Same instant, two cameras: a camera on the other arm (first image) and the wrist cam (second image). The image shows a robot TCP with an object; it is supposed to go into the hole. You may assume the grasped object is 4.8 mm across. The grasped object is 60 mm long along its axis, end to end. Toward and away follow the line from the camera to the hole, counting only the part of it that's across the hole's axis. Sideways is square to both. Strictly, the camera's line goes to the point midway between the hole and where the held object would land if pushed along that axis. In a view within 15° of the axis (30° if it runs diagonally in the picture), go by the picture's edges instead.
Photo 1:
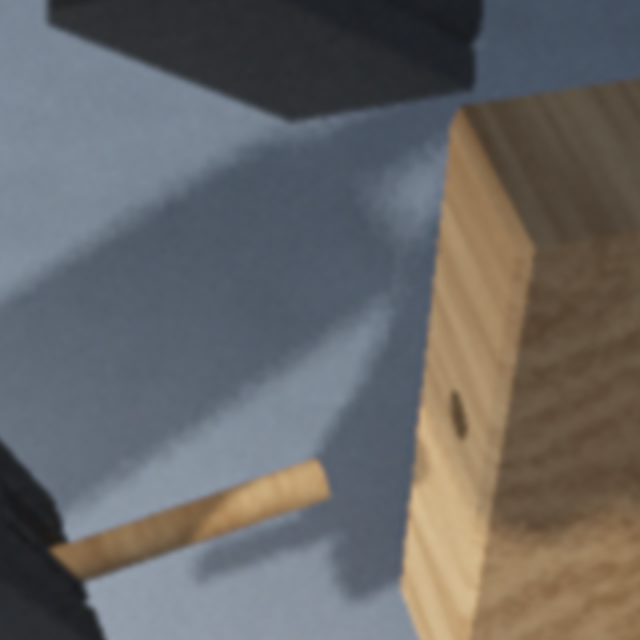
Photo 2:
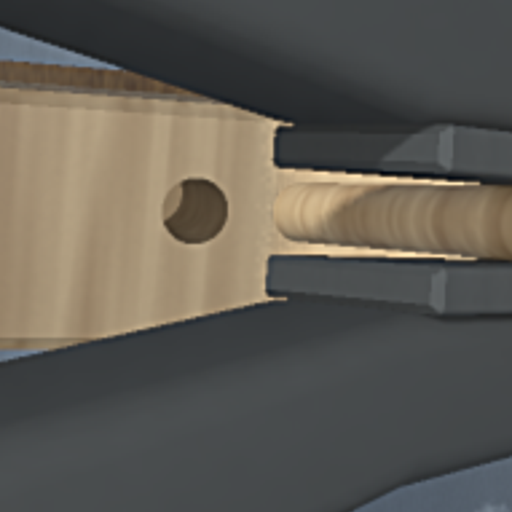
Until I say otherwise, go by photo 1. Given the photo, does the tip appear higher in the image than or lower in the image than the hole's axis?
Lower

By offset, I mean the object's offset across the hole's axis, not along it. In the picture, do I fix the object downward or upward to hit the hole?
Fix it upward in the picture.

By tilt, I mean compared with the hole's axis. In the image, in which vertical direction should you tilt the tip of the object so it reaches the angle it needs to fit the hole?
Down

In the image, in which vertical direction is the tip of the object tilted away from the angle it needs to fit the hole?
Up

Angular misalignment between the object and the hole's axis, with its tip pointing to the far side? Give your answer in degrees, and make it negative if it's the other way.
-1

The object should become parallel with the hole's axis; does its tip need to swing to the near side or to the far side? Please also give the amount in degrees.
1° to the far side

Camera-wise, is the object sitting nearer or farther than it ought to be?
farther

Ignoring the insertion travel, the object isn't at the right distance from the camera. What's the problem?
It's too far from the camera.
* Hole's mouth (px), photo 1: (458, 415)
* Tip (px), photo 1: (321, 478)
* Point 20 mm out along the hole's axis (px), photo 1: (286, 449)
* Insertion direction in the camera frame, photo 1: [0.96, -0.20, 0.21]
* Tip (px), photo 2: (300, 212)
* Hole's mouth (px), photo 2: (195, 211)
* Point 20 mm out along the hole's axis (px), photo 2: (264, 238)
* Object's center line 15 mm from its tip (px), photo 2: (390, 216)
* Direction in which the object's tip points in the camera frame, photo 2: [-0.58, 0.00, 0.82]
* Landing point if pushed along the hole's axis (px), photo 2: (241, 192)
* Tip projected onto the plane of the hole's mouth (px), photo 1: (460, 451)
